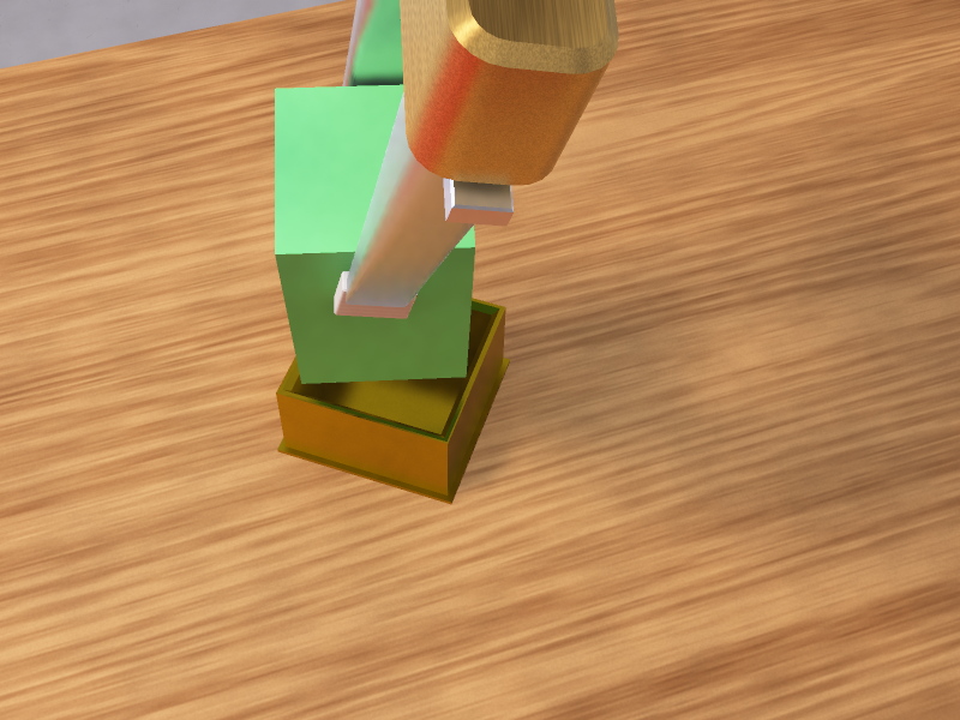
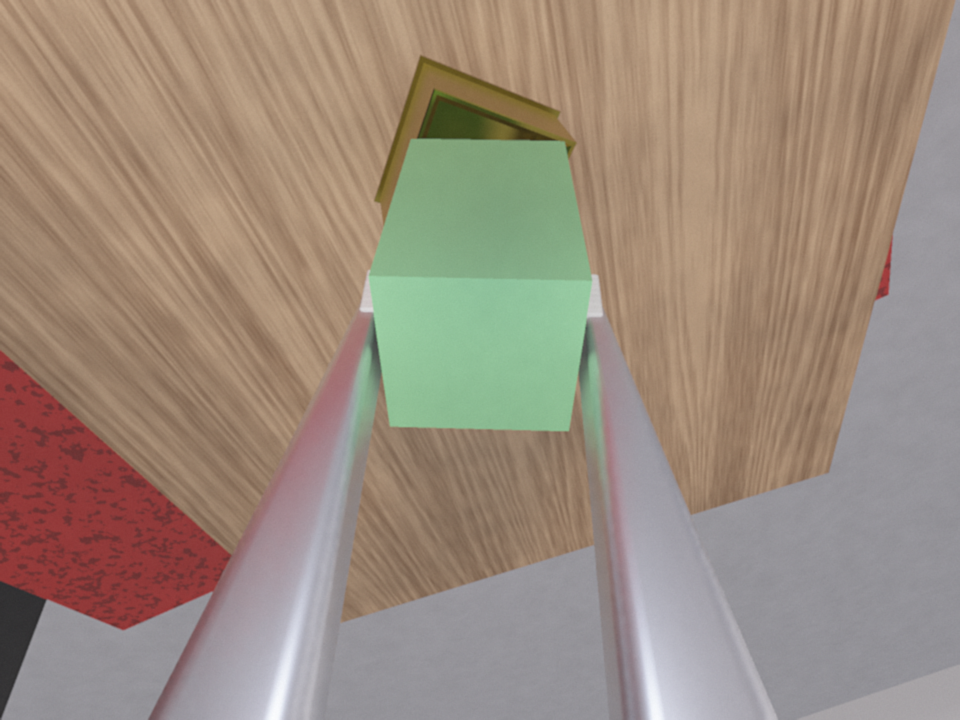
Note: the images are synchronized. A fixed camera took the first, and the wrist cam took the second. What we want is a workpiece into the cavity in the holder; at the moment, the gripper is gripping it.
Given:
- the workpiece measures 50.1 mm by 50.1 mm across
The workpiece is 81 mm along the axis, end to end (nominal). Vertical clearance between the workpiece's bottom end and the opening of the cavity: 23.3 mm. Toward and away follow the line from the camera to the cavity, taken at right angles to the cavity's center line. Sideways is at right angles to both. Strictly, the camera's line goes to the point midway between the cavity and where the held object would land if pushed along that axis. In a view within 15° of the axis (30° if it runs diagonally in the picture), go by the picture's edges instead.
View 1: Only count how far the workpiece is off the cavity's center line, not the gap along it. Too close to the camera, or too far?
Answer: Too close.
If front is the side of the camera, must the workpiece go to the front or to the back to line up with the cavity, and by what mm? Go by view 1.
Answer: To the back, 1.4 mm.
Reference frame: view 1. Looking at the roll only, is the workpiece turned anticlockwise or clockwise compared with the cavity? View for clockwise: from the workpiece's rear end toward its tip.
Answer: Anticlockwise
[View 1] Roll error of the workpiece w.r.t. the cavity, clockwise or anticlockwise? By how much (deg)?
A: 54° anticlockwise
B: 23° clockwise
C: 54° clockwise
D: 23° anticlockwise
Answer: D
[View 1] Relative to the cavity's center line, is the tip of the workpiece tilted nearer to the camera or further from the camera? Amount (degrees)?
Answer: 12° further
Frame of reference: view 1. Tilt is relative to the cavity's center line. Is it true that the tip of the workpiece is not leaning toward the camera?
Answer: Yes
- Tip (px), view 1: (381, 307)
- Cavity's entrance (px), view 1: (393, 348)
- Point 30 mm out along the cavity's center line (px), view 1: (390, 289)
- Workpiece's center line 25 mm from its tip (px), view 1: (379, 268)
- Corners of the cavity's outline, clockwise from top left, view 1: (350, 272), (492, 311), (440, 431), (290, 386)
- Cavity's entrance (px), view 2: (478, 189)
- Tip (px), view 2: (486, 210)
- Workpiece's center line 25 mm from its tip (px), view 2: (484, 247)
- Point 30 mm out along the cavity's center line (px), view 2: (494, 226)
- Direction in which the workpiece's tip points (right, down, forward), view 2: [0.03, -0.66, 0.75]
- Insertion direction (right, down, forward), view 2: [-0.18, -0.65, 0.74]
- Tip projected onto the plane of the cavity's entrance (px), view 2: (475, 182)
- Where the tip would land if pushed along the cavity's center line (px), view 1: (384, 352)
